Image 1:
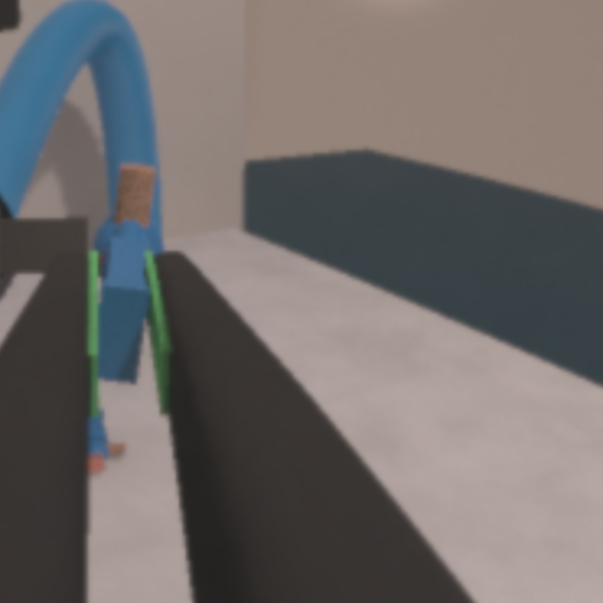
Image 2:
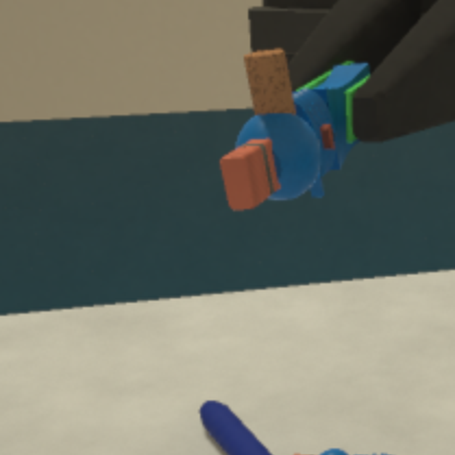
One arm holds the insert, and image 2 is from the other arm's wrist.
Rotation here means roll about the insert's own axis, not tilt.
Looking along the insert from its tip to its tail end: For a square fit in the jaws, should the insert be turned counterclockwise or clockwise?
Clockwise

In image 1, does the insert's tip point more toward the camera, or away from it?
Away
